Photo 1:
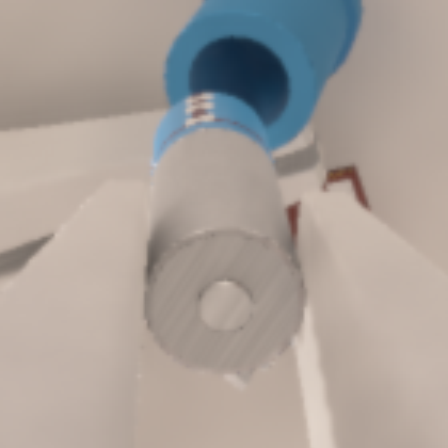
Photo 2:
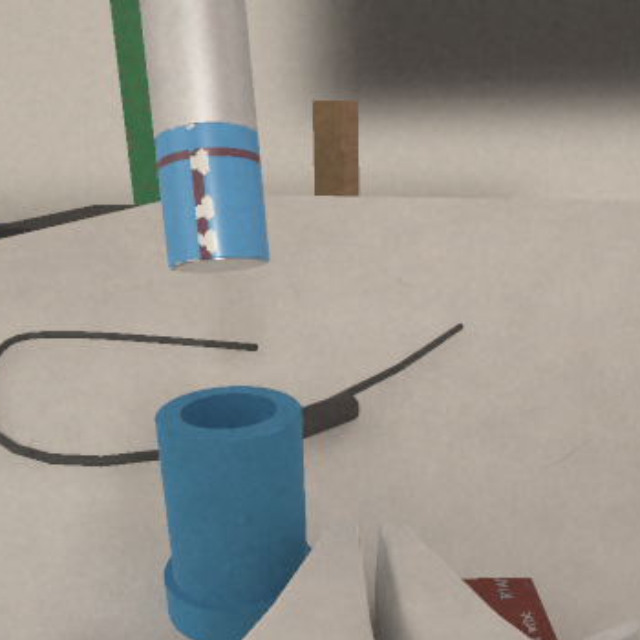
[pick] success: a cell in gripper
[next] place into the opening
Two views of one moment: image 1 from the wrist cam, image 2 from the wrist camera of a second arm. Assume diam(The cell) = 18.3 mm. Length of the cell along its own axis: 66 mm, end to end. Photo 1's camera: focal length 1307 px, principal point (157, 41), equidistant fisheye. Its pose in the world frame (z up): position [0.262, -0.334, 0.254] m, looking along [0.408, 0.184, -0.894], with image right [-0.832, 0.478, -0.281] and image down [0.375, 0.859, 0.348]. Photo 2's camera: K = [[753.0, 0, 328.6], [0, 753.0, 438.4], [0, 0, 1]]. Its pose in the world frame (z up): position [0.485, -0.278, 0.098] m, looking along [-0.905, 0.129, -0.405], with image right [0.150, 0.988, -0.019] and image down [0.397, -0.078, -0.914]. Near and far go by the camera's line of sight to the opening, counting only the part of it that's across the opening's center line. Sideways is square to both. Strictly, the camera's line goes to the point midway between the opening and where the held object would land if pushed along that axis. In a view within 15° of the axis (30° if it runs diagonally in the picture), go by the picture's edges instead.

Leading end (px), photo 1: (210, 147)
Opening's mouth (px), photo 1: (239, 85)
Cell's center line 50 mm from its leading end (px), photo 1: (220, 257)
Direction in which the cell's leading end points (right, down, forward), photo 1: [0.01, -0.19, 0.98]
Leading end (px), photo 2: (219, 266)
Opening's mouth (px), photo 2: (228, 410)
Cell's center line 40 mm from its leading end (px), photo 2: (196, 34)
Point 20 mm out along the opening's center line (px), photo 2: (220, 308)
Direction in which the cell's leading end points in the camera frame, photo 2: [0.09, 0.99, 0.10]
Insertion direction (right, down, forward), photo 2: [0.02, 0.91, 0.40]
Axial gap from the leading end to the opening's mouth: 27.2 mm
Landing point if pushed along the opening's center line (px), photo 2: (230, 406)
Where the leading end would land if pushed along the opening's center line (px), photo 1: (248, 83)
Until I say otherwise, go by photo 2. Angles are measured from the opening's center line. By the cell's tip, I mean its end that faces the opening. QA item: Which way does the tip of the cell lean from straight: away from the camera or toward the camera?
The tip leans 18.5° toward the camera.
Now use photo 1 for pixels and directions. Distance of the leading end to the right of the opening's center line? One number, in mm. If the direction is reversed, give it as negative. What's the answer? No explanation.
1.3
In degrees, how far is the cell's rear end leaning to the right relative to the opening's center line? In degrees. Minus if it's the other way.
9.0
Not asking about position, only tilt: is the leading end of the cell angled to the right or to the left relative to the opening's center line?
Left
